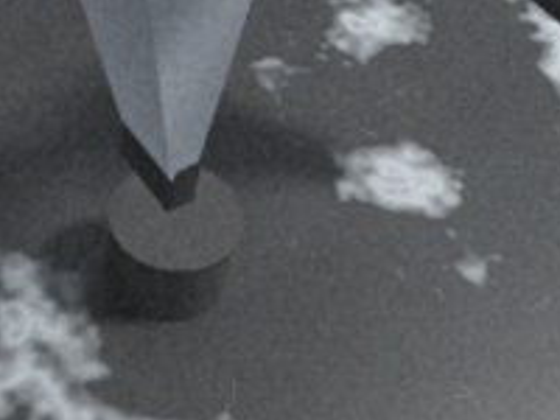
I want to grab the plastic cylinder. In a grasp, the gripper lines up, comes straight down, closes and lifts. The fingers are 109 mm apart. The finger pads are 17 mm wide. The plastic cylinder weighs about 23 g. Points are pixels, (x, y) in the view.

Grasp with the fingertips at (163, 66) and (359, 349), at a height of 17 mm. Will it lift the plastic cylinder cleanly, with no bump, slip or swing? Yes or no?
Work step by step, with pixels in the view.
Way in: clear.
The fingers overlap it by 7 mm from their tips.
They only catch its edge, so the first finger pushes it aside.
Answer: No
